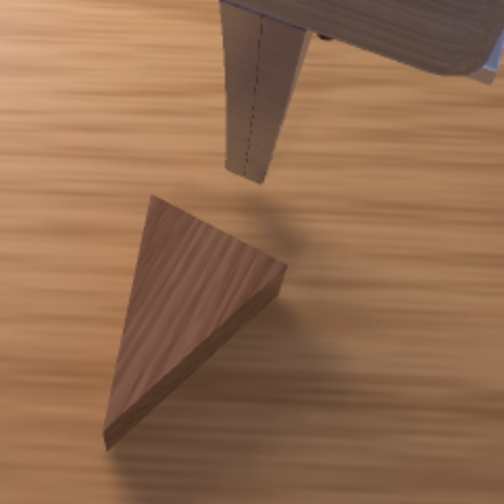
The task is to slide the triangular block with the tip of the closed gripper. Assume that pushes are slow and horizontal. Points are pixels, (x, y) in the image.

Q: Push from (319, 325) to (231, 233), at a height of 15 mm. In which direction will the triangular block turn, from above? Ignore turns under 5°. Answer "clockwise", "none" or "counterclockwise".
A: counterclockwise
